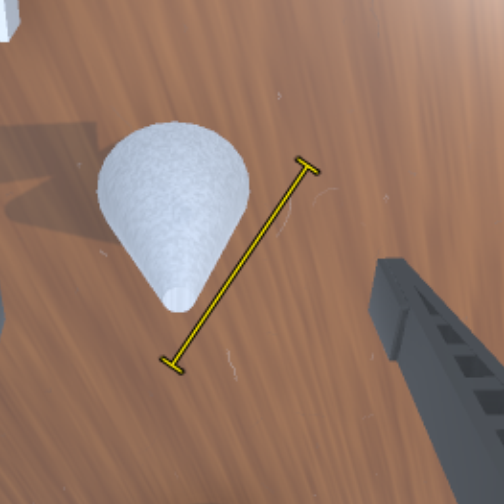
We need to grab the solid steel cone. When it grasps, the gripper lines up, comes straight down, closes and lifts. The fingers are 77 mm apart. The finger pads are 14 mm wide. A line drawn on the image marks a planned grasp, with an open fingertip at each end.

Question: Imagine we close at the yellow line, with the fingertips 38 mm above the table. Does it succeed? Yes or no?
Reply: No
